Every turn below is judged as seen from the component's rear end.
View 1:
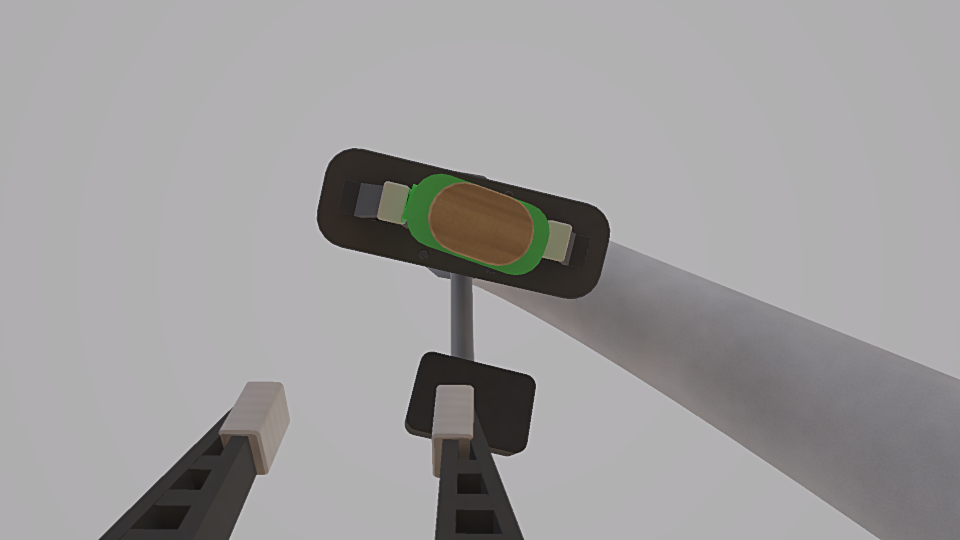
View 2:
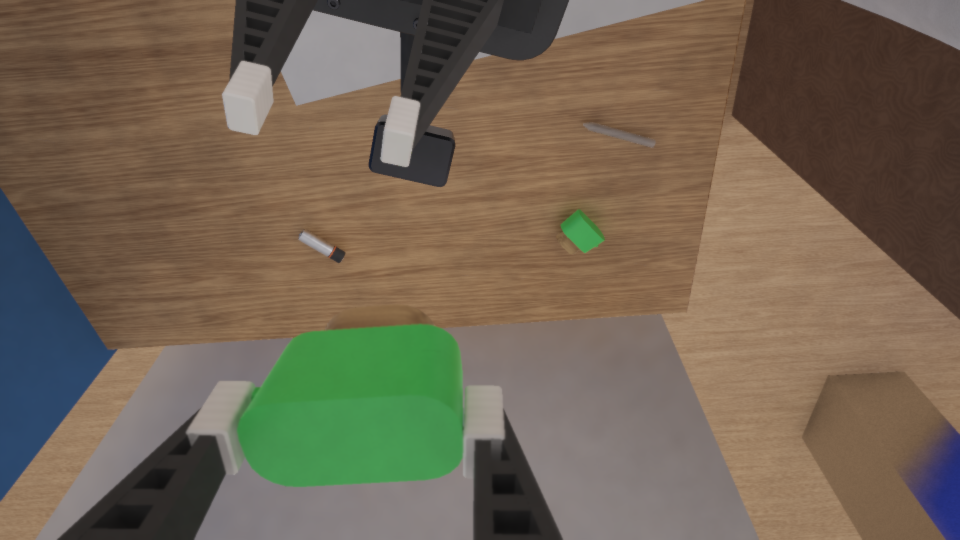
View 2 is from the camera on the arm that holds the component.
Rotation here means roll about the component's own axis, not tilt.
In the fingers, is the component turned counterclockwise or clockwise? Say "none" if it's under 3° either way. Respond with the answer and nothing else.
counterclockwise

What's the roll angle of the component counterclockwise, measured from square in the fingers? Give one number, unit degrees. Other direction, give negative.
+6

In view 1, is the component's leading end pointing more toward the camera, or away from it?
toward
